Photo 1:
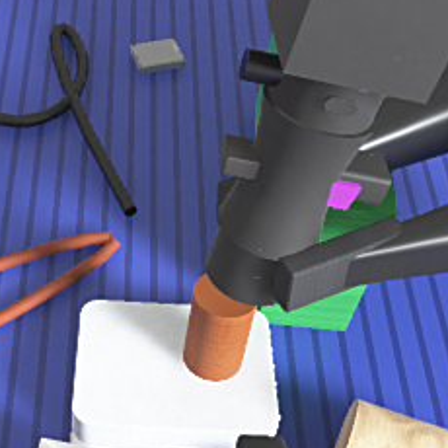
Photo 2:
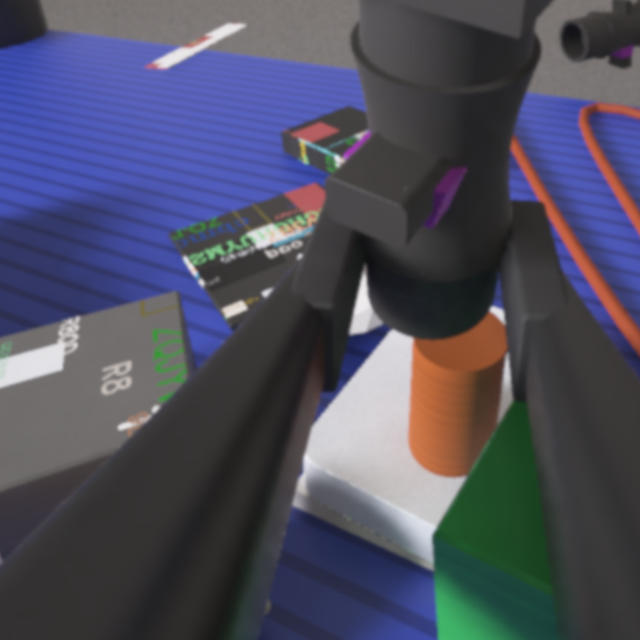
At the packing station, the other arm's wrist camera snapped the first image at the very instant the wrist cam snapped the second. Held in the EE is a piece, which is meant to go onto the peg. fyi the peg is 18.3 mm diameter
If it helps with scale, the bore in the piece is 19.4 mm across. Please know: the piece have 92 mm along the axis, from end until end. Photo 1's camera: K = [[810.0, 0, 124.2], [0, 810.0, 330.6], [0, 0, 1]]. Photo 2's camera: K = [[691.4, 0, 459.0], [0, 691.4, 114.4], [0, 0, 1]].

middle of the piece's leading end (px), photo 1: [247, 276]
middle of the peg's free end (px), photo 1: [226, 293]
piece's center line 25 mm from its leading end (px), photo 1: [279, 200]
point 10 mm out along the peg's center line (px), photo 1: [231, 268]
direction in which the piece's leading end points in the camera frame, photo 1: [-0.21, 0.69, 0.69]
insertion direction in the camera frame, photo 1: [-0.05, 0.66, 0.75]
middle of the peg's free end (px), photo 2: [460, 334]
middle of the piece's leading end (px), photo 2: [431, 286]
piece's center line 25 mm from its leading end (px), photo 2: [437, 183]
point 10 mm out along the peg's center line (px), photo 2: [464, 293]
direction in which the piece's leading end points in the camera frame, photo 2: [-0.06, 0.81, 0.59]
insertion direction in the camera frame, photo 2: [-0.07, 0.90, 0.44]
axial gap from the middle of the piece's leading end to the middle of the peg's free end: 12.2 mm
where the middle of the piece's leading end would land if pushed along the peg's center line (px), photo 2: [428, 337]
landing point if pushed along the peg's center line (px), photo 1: [240, 307]

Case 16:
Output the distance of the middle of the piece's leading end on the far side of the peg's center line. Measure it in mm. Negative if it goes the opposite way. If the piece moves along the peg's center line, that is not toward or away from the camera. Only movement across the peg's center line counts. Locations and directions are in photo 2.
-1.3

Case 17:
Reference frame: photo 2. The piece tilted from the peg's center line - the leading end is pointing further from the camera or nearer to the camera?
further

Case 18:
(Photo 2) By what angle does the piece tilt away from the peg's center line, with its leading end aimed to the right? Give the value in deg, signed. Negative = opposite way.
0

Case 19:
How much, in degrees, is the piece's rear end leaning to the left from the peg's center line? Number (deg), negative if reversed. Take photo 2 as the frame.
0

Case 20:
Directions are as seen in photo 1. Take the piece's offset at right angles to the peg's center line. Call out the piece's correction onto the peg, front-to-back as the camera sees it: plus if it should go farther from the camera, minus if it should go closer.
+4.2 mm

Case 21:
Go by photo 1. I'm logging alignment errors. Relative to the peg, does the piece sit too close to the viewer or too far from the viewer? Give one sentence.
It sits too close to the viewer.

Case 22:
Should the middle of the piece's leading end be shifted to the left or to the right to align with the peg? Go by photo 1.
left

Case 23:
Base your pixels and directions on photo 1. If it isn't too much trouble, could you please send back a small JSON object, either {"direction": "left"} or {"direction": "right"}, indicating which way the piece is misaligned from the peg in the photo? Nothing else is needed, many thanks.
{"direction": "right"}
